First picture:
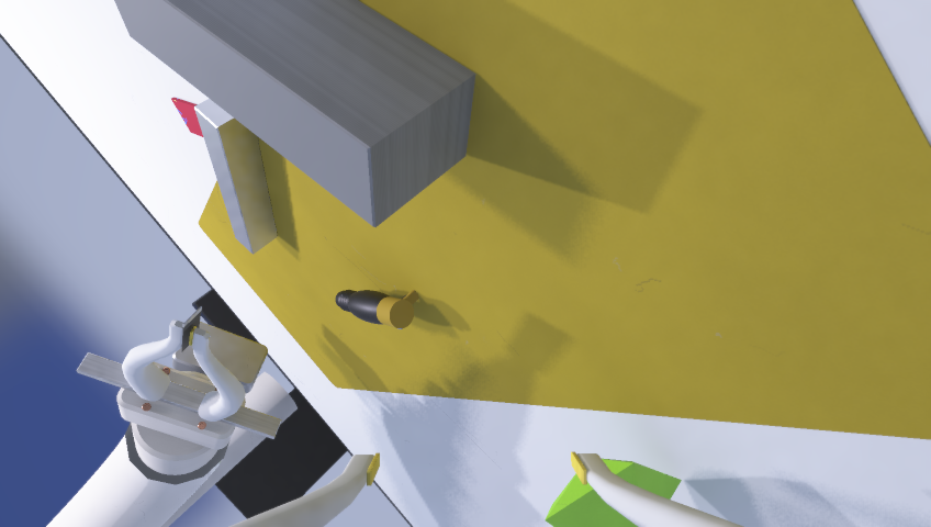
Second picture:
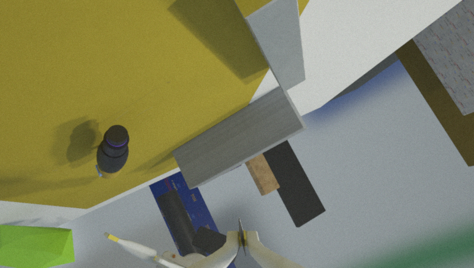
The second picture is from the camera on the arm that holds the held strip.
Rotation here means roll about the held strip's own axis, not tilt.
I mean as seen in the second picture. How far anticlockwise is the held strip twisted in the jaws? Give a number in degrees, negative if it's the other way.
+16

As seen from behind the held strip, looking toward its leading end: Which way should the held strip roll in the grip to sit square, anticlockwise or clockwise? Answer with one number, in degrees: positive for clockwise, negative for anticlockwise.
+16

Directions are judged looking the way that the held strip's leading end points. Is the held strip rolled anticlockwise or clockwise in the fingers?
Anticlockwise
